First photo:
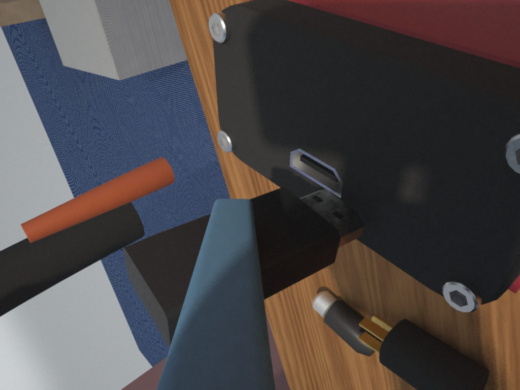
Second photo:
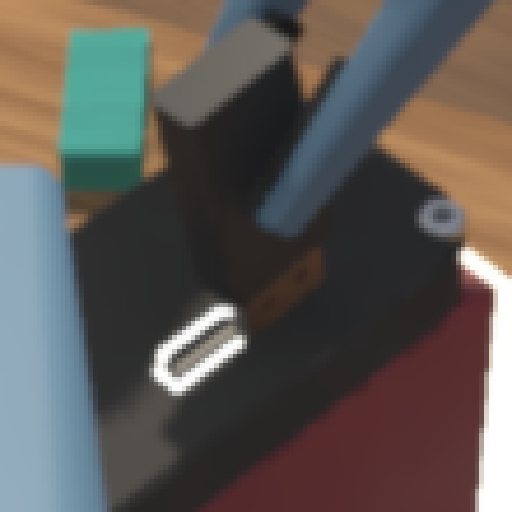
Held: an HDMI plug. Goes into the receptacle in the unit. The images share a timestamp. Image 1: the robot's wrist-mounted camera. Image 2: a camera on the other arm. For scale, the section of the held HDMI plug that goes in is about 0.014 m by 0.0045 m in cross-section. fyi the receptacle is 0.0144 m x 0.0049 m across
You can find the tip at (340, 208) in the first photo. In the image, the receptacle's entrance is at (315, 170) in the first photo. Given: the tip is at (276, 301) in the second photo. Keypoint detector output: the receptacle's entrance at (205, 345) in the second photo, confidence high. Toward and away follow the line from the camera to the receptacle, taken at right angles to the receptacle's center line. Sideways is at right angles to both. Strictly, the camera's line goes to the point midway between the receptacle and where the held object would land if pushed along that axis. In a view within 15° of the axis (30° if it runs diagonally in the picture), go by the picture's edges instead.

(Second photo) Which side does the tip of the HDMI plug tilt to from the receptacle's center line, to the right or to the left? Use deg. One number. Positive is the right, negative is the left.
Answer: 8

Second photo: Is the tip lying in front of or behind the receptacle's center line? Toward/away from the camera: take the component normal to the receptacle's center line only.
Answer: behind
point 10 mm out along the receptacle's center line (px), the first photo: (283, 188)
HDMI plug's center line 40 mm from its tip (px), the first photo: (166, 285)
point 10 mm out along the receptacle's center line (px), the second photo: (201, 296)
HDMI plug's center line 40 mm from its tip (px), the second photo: (225, 92)
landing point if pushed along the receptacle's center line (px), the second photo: (277, 315)
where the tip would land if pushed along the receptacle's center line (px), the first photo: (349, 202)
